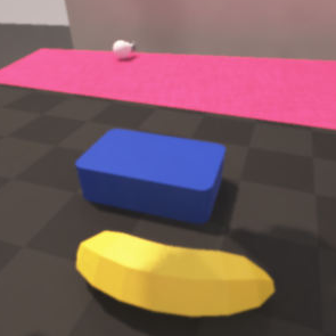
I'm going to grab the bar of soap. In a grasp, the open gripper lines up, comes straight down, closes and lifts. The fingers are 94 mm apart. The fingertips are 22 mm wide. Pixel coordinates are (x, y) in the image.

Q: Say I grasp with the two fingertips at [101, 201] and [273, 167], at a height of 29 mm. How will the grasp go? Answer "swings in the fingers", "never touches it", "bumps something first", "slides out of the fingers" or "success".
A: never touches it
